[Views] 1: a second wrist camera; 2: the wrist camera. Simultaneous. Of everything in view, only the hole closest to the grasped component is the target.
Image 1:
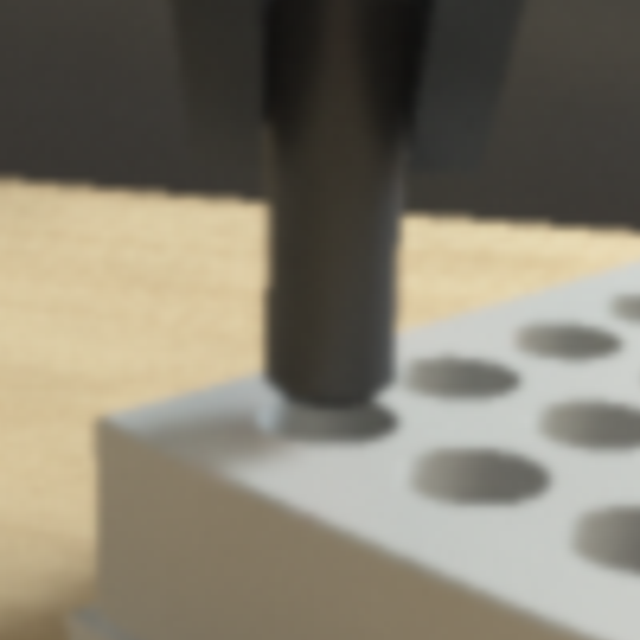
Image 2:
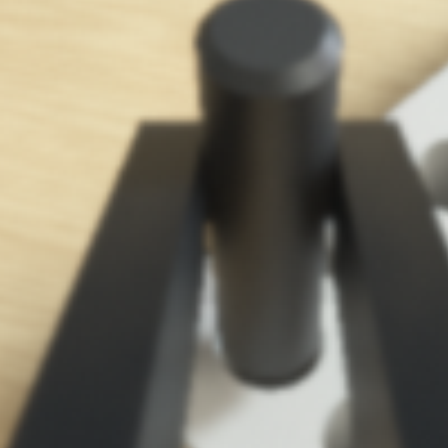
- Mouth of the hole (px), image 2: (270,341)
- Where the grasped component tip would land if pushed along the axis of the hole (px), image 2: (268,347)
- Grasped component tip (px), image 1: (328,391)
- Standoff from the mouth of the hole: 4.2 mm
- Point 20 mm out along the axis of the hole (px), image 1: (334,269)
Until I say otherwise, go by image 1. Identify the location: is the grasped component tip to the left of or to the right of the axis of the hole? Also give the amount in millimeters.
0.3 mm left
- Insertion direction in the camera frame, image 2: [0.00, 0.62, 0.78]
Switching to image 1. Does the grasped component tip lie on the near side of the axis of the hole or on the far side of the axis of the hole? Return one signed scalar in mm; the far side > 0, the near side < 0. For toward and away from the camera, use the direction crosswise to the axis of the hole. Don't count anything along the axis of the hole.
-1.1
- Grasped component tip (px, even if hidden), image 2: (268,335)
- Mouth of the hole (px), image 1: (330,419)
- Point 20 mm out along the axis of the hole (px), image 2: (270,280)
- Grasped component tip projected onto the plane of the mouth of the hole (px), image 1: (327,422)
